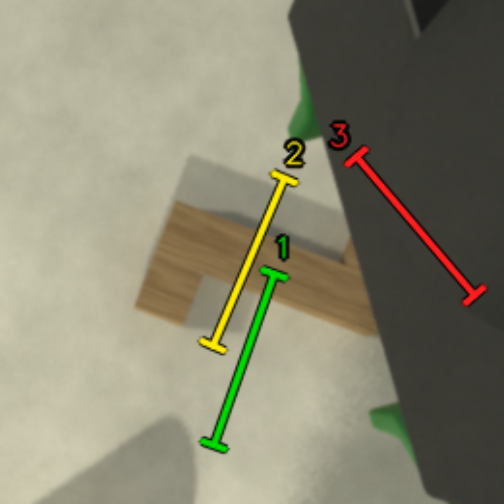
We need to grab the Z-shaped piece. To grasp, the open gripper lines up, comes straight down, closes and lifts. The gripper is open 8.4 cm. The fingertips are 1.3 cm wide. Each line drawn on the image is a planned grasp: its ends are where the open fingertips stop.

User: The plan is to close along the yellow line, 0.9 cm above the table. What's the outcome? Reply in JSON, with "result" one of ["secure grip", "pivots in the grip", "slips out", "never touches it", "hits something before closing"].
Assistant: {"result": "secure grip"}
